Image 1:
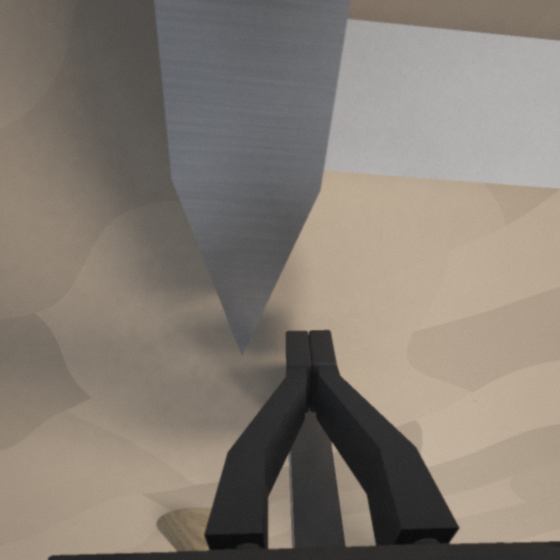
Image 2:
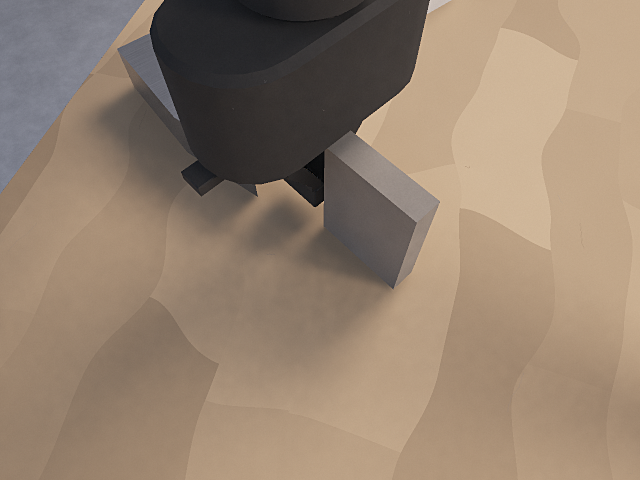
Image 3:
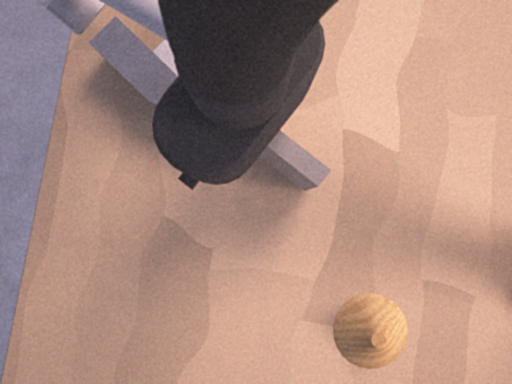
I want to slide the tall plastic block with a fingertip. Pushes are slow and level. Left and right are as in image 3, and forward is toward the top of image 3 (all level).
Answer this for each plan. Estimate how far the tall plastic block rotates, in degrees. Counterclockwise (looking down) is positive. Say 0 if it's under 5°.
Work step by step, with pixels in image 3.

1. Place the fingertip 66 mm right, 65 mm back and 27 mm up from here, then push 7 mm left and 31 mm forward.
Center of mass: (290, 161)
Path: (328, 207) to (318, 167)
Looking along the push, its line passes 20 mm right of the center of mass.
Pushing on the right turns it counterclockwise.
Answer: 21
